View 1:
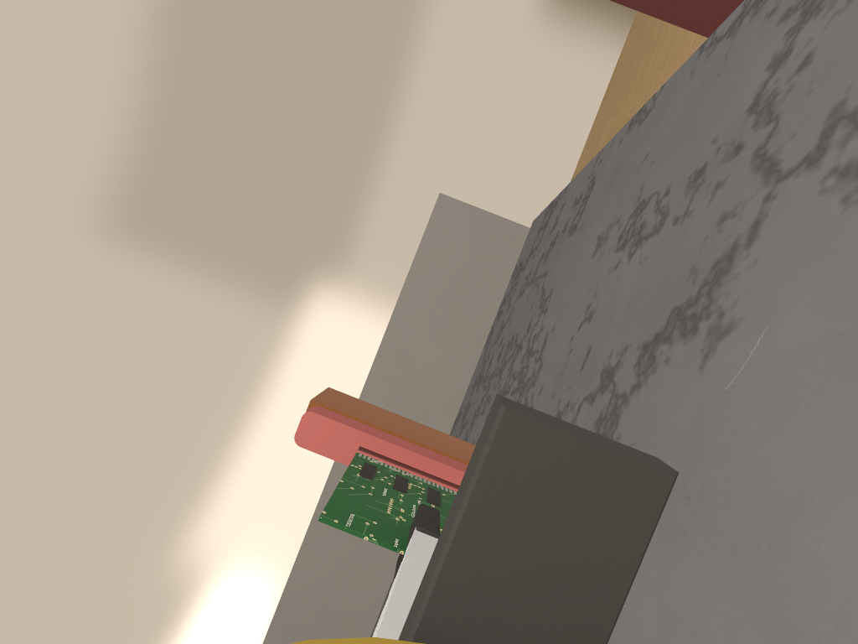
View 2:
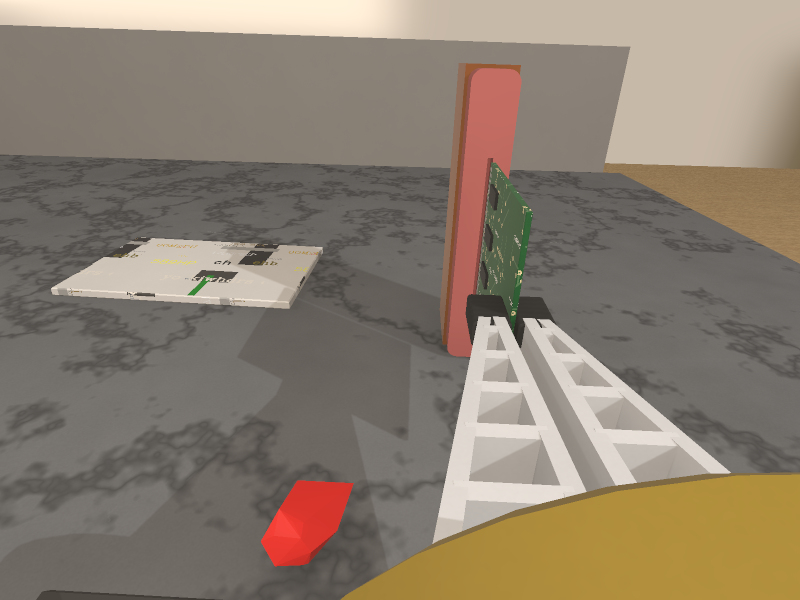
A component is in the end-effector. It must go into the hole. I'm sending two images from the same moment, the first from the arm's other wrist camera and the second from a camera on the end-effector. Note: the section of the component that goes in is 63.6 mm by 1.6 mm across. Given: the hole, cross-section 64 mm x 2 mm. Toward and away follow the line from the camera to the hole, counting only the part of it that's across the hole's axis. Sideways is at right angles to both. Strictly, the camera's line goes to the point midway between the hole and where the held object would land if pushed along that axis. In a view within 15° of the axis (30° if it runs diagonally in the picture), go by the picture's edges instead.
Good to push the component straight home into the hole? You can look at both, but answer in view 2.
Yes. It's lined up and straight, so push it straight in.
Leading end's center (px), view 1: [423, 480]
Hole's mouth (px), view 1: [424, 474]
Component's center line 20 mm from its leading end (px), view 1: [422, 499]
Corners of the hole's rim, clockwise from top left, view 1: [361, 446], [489, 497], [488, 501], [359, 450]
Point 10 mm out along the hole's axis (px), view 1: [423, 482]
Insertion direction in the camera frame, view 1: [0.02, -0.03, 1.00]
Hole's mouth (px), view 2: [481, 240]
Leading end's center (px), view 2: [483, 247]
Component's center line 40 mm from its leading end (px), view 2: [499, 293]
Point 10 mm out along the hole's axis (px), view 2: [484, 249]
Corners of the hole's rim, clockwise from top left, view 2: [487, 159], [493, 160], [475, 310], [470, 310]
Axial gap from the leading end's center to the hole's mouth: 7.6 mm
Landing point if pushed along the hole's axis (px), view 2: [481, 240]
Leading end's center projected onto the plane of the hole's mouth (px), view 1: [424, 474]
